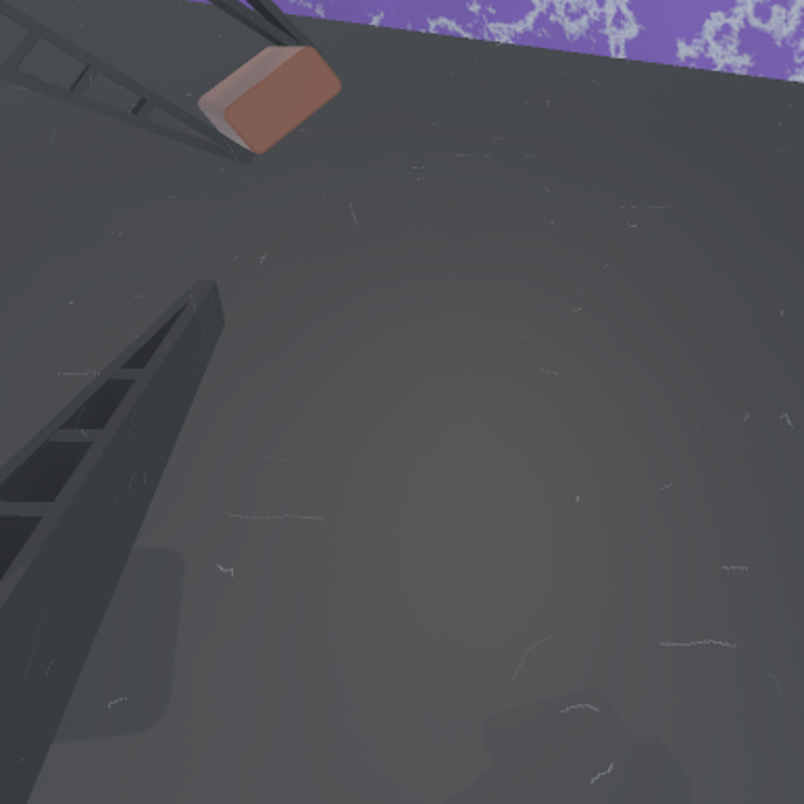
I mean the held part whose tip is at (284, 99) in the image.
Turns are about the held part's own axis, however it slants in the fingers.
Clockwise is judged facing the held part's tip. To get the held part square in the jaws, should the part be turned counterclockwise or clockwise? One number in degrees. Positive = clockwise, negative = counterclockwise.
-18
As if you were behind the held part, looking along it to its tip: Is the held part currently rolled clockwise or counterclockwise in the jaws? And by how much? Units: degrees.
counterclockwise, 18°
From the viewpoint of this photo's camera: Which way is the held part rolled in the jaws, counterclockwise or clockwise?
clockwise
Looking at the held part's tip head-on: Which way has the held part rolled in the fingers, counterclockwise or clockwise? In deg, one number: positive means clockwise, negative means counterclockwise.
18
